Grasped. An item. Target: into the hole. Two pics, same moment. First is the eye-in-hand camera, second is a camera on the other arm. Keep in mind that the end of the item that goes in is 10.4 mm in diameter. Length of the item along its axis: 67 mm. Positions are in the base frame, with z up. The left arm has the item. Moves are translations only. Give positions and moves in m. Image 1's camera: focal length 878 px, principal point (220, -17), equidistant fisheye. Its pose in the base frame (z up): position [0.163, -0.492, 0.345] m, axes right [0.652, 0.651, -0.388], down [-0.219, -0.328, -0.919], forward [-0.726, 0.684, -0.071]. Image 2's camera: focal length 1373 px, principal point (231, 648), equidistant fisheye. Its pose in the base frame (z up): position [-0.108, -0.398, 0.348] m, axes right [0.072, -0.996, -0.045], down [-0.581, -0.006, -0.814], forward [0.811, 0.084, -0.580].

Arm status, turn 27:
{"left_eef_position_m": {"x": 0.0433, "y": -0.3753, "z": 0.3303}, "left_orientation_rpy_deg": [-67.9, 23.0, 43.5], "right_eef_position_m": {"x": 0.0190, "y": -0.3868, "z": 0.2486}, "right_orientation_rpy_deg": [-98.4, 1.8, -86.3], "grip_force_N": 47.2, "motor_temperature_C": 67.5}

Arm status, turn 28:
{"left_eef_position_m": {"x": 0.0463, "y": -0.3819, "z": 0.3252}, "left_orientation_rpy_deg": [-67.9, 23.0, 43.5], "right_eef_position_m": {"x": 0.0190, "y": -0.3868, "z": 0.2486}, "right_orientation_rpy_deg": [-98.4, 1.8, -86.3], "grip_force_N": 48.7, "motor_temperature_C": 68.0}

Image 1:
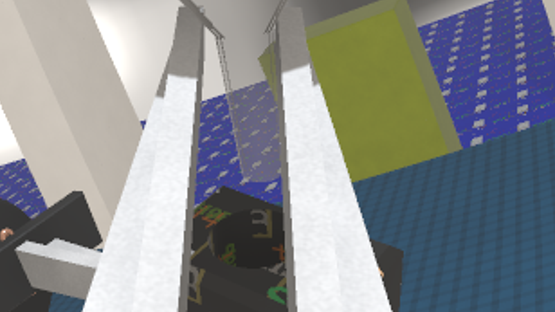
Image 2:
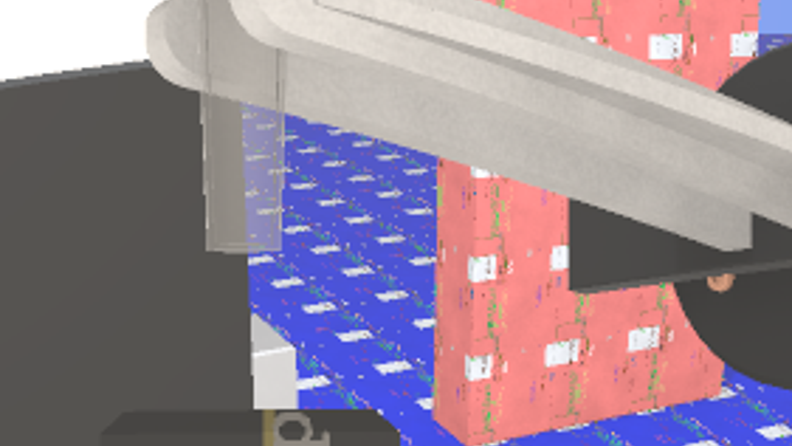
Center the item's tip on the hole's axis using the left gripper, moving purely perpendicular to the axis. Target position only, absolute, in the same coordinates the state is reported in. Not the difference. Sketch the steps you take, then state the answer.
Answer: Now at {"x": 0.0463, "y": -0.3819, "z": 0.3252}
Move by {"x": -0.0029, "y": 0.0003, "z": 0.0014}
x: 0.0463 - 0.0029 = 0.0434
y: -0.3819 + 0.0003 = -0.3816
z: 0.3252 + 0.0014 = 0.3266
Answer: {"x": 0.0434, "y": -0.3816, "z": 0.3266}
